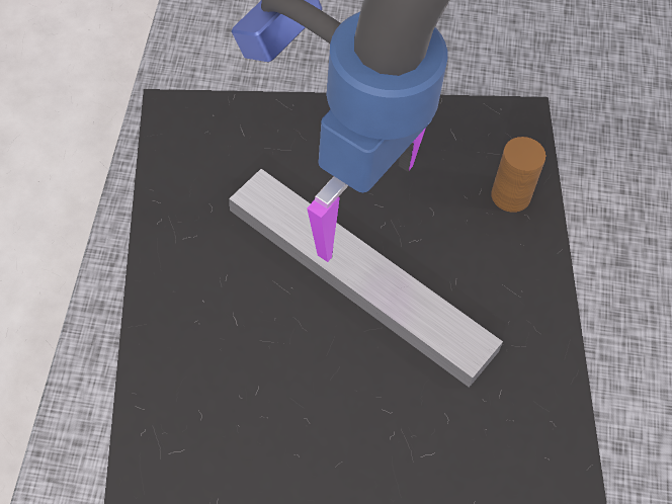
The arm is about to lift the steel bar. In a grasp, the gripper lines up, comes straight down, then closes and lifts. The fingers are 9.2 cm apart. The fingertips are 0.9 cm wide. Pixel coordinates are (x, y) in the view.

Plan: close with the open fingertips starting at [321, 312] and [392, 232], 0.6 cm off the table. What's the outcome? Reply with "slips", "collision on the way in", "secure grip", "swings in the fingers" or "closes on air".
secure grip
